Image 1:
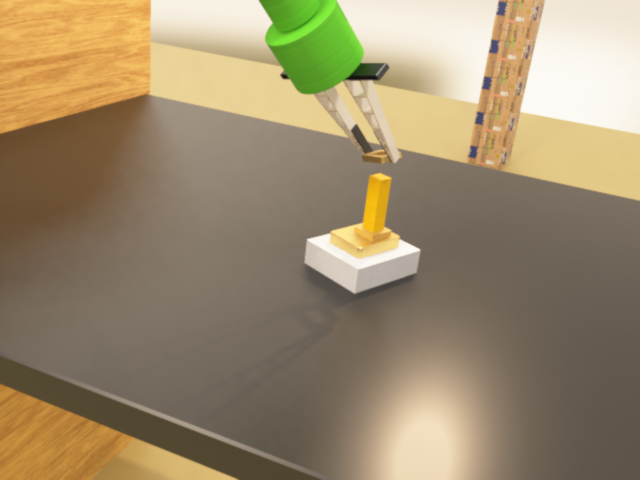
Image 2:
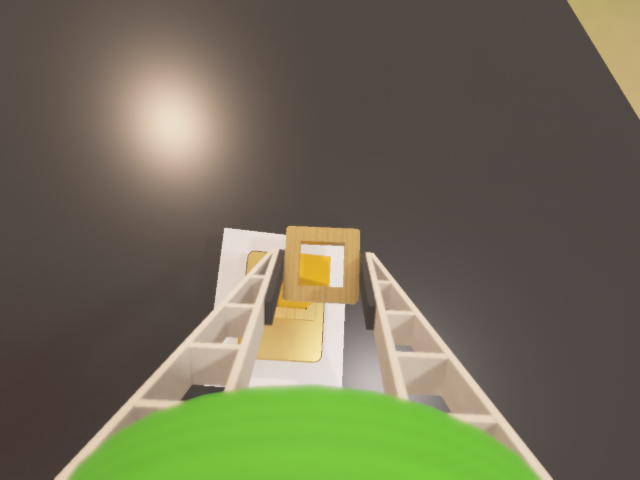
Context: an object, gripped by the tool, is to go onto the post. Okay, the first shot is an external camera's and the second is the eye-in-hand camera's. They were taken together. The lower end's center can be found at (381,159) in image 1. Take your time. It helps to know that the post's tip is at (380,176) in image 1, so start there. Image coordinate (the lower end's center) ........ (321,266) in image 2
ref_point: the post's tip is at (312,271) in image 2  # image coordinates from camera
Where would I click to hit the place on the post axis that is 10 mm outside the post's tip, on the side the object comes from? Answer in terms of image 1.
(381,166)
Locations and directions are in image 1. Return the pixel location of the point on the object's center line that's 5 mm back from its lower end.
(381,154)
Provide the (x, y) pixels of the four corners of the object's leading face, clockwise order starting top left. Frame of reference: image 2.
(287,230), (358,233), (357,304), (283,301)
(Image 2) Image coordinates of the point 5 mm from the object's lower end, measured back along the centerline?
(321,264)
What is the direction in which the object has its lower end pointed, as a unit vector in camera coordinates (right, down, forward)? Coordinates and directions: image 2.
[0.00, 0.23, 0.97]
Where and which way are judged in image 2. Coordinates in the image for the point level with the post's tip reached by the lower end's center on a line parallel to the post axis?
(312,275)
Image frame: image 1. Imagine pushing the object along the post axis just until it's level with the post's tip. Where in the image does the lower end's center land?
(379,177)
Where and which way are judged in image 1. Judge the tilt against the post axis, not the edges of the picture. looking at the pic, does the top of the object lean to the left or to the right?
left
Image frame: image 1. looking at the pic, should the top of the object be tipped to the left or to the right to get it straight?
right
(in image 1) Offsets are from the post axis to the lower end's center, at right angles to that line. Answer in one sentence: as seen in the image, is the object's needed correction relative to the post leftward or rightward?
Its needed correction is rightward.
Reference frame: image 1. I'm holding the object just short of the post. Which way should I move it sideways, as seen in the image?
Right.
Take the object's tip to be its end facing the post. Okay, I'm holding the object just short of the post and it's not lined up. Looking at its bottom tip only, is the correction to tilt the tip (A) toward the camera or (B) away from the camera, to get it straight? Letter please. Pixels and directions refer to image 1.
B
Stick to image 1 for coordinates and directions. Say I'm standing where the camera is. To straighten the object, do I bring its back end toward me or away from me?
Toward
